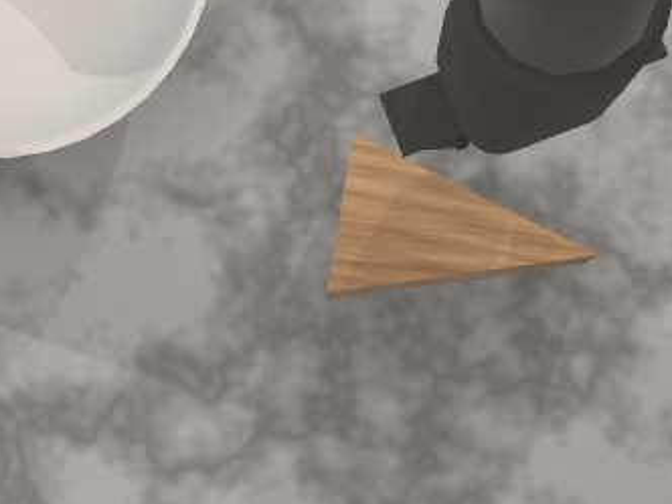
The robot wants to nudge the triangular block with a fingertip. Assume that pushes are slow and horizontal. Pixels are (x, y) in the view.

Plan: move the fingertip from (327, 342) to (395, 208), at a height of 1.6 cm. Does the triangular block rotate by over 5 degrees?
Yes
